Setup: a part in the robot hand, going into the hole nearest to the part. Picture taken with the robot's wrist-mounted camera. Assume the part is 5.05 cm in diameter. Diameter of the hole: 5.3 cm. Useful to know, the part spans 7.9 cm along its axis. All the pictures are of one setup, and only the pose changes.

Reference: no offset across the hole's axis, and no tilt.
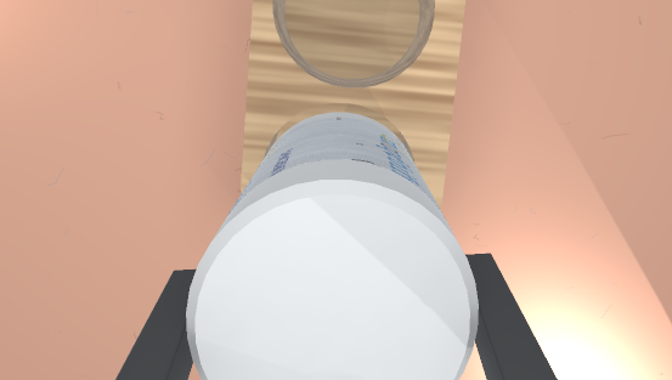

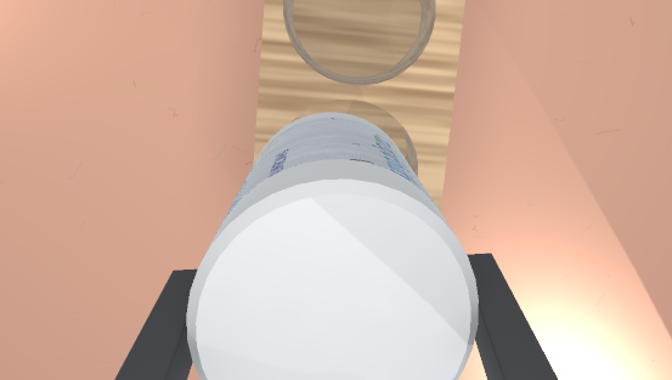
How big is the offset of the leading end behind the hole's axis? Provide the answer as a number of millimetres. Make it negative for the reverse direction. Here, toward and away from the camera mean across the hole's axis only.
0.2

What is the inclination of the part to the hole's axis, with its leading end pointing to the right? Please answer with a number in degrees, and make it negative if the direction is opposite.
-2.1

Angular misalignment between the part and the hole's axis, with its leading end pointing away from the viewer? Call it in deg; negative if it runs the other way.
0.2
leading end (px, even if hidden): (331, 189)

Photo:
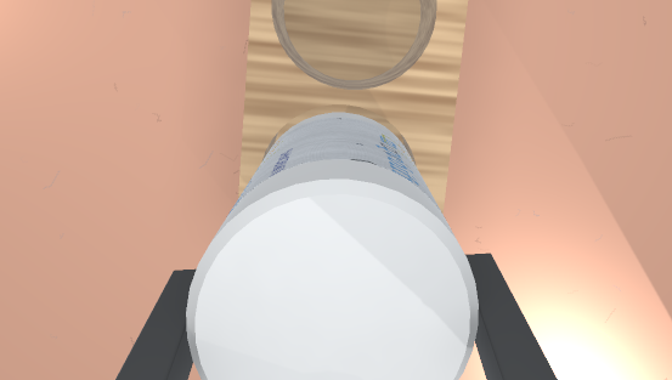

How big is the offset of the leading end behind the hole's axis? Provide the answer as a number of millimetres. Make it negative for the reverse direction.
0.0

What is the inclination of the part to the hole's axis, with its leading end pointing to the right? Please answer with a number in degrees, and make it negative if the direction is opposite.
0.0

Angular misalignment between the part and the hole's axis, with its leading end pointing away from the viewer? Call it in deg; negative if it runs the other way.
0.1
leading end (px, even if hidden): (338, 189)

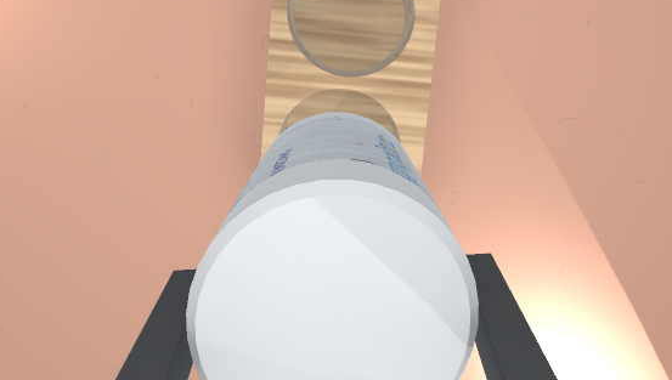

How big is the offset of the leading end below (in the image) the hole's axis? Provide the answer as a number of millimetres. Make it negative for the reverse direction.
0.0

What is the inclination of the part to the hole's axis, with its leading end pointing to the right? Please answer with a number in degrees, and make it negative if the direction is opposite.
-0.3

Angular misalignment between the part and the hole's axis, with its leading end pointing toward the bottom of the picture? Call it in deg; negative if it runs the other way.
0.0
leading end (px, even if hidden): (336, 188)

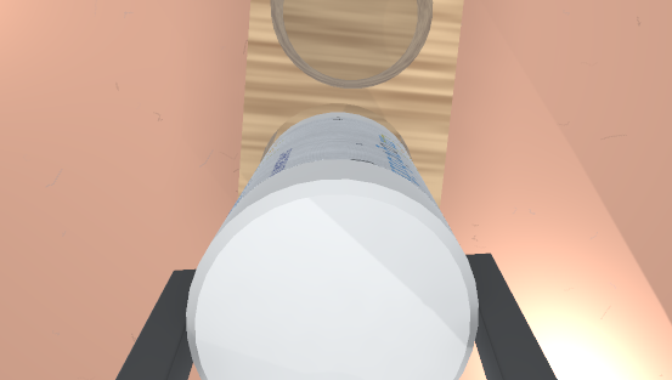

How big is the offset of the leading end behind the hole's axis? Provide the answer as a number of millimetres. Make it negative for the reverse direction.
-0.1

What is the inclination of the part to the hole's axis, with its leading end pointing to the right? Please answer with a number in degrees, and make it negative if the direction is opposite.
-0.3

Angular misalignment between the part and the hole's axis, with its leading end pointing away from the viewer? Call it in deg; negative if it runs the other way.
-0.1
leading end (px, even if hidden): (337, 188)

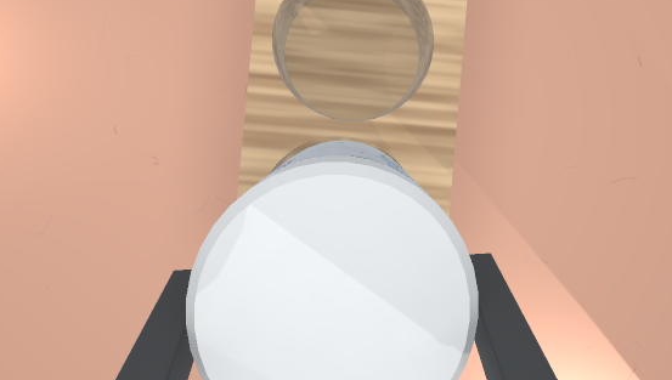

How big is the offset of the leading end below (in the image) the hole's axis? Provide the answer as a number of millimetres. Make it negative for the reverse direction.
0.0

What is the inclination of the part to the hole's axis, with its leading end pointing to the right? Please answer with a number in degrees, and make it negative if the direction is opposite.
0.4

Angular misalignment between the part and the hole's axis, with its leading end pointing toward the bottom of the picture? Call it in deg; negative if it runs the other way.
0.0
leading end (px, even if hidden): (341, 218)
